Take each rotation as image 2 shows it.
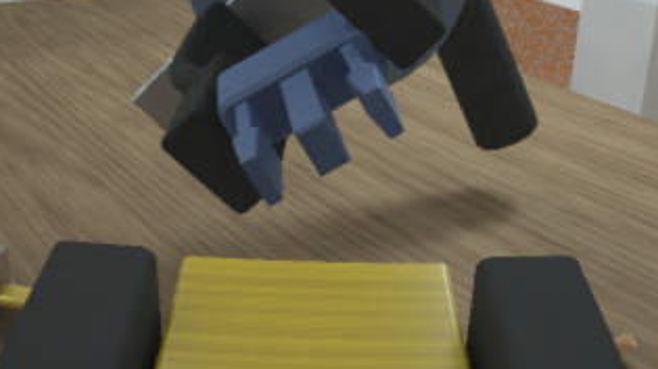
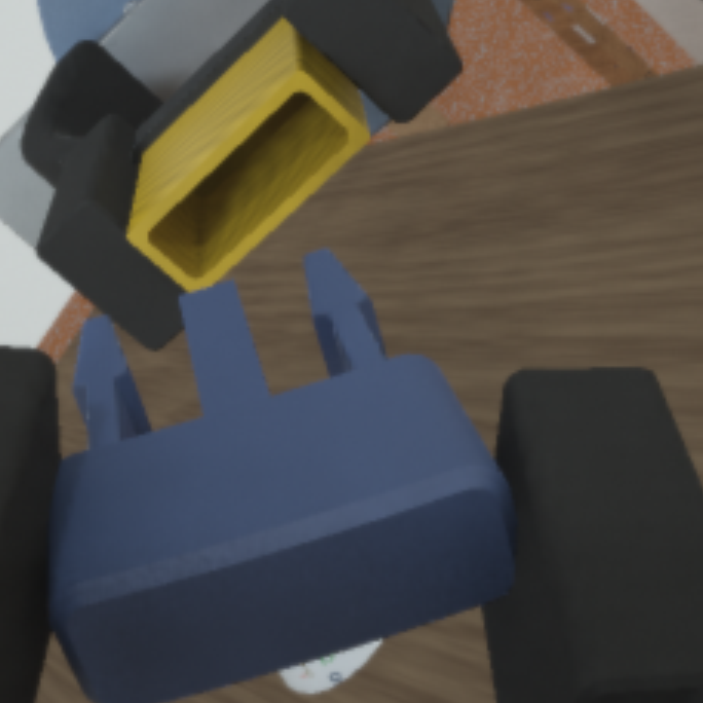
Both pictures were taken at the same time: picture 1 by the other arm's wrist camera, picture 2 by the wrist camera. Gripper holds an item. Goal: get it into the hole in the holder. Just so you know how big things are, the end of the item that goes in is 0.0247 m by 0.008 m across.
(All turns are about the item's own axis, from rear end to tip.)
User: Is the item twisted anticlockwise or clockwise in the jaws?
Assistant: Anticlockwise
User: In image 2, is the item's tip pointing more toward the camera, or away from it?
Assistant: Away
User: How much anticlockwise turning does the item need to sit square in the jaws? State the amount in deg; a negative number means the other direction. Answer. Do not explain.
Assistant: -17
